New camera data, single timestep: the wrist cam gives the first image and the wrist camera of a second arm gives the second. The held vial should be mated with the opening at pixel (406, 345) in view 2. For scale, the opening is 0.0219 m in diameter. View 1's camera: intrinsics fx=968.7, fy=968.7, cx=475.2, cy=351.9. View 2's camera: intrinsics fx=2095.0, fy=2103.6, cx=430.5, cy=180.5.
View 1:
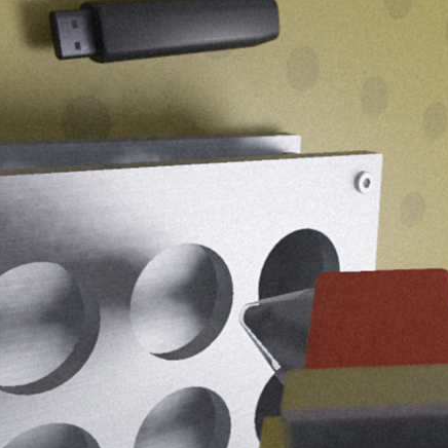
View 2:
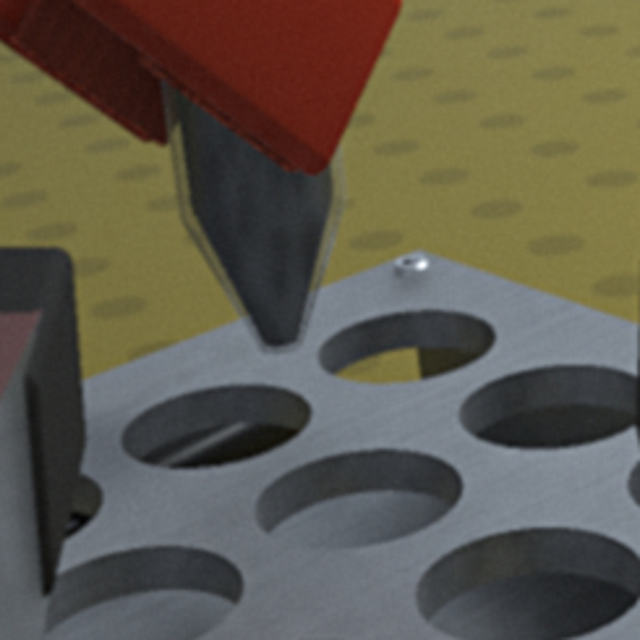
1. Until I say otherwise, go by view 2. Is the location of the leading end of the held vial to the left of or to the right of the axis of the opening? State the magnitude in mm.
15 mm left
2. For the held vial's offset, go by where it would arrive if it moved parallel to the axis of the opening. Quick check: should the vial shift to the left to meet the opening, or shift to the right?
It should shift to the right.
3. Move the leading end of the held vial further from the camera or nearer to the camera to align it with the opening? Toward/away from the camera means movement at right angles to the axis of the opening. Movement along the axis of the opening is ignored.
Further
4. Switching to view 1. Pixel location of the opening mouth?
(300,281)
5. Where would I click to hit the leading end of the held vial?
(248,314)
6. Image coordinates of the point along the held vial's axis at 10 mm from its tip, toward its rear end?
(285,329)
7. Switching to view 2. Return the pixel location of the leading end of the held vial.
(281,346)
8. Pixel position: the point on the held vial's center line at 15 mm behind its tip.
(265,222)
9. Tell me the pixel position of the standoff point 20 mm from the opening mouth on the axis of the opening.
(385,189)
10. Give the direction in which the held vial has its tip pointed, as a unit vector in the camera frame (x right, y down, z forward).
[0.10, 0.95, 0.30]
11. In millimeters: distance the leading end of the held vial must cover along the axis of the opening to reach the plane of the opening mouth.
7 mm
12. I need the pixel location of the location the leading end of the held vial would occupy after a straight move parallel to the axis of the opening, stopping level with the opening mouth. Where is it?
(289,402)
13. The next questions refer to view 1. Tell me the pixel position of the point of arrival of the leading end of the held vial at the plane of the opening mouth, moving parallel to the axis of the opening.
(224,305)
